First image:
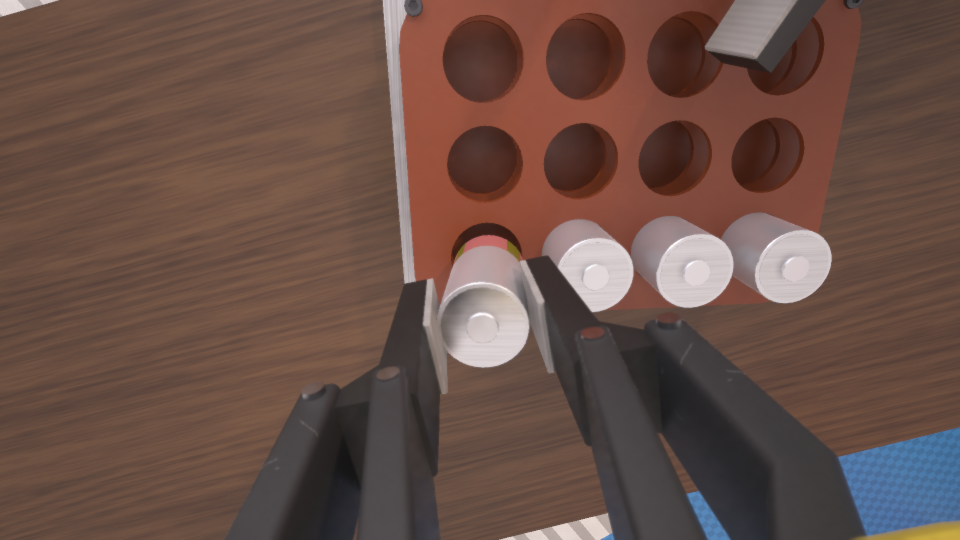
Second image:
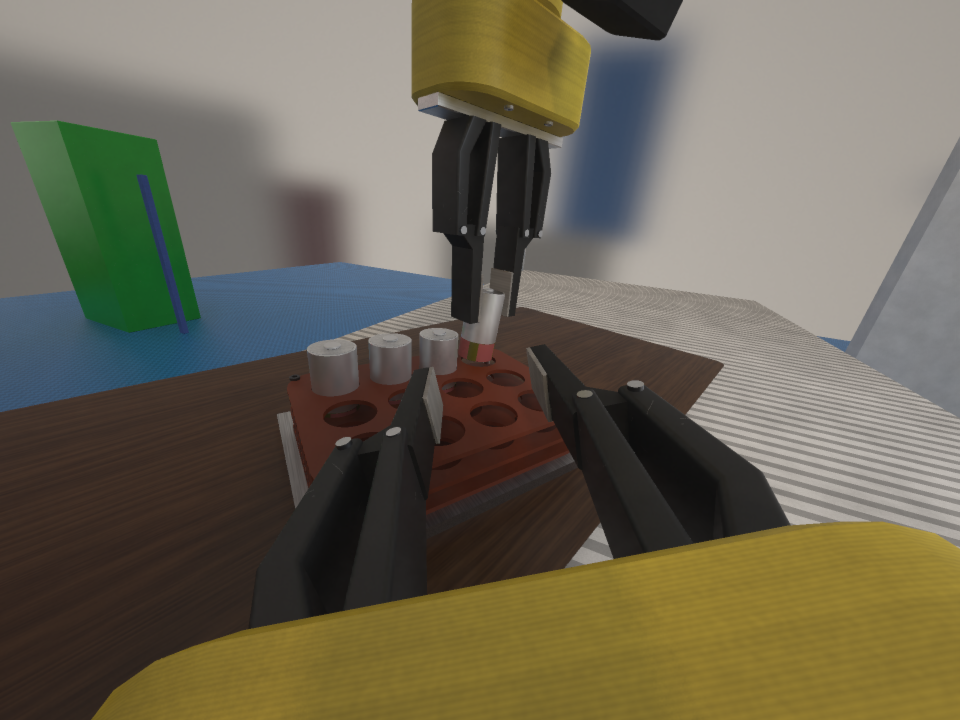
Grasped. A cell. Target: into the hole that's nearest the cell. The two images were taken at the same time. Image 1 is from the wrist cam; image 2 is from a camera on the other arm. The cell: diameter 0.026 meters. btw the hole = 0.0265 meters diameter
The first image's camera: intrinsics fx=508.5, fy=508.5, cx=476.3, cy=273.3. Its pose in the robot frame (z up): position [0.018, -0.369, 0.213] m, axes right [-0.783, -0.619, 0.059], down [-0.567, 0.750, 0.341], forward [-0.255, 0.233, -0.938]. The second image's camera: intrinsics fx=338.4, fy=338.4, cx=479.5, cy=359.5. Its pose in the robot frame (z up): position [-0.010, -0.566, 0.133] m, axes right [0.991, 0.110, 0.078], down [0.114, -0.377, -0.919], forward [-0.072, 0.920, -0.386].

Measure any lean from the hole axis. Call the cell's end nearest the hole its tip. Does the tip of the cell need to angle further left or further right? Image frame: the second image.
Further right
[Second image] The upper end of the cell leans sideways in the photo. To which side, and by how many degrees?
Right, 6°
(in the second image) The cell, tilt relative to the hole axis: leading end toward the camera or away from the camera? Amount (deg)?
toward, 3°
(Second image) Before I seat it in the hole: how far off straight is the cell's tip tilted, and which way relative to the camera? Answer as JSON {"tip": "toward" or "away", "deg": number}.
{"tip": "toward", "deg": 3}
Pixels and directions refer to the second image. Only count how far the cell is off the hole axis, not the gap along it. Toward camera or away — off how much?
3.0 mm away from the camera.
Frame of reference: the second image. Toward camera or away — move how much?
3.0 mm toward the camera.
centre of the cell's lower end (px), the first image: (488, 268)
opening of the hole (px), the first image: (486, 257)
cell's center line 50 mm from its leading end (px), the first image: (482, 326)
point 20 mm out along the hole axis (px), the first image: (491, 276)
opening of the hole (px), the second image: (478, 359)
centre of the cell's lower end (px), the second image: (474, 355)
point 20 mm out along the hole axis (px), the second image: (480, 334)
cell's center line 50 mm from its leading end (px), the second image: (487, 290)
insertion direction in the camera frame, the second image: [-0.08, 0.92, 0.39]
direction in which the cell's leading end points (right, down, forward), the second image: [-0.18, 0.93, 0.33]
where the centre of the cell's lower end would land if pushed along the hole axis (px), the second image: (474, 357)
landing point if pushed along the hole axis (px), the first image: (488, 267)
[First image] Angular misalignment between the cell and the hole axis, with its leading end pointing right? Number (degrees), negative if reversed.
+6
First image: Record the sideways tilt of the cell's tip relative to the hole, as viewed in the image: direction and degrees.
Right, 6°
